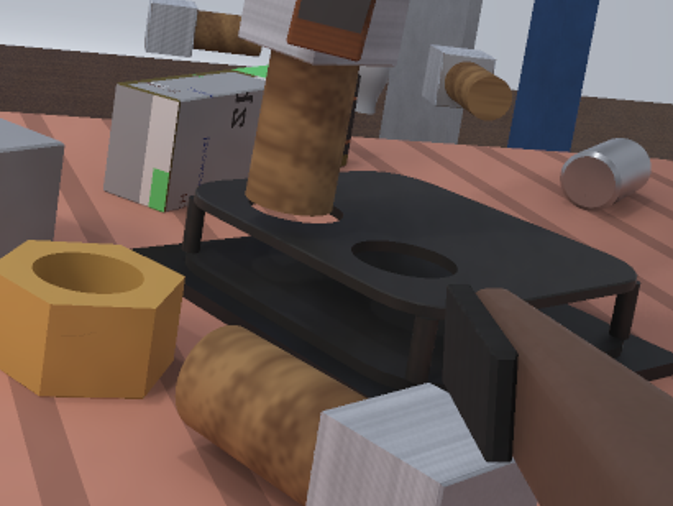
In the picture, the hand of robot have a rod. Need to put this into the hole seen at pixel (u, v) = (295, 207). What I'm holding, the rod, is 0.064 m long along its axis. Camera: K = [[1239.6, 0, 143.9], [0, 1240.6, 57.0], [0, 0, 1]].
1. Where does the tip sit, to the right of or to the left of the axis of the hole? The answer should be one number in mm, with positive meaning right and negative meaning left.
-2.0
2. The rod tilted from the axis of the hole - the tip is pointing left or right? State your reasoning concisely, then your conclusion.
Tip at (288, 201)
30 mm back along its center line: (310, 84)
If it were straight, that would be at (306, 84)
The difference has a component of 3.6 px right
At about 4.12 px/mm, that's 3.6 / 4.12 = 0.9 mm
Its upper end leans asin(0.9 / 30) = 2° that way, so its tip points left
=> left
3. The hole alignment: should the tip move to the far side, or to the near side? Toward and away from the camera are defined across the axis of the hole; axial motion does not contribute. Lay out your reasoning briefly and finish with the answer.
Tip at (288, 201), hole at (295, 207)
Gap along the axis ≈ 7.2 mm
Pushed straight in, it lands at (284, 228)
Its miss has a component of 23.0 px to the near side
Scale that way ≈ 1.1 px/mm
Offset = 23.0 / 1.1 = 20.9 mm
=> far side
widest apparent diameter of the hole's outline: 96 px
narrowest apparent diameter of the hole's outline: 26 px
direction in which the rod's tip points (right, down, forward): [-0.16, 0.97, 0.18]
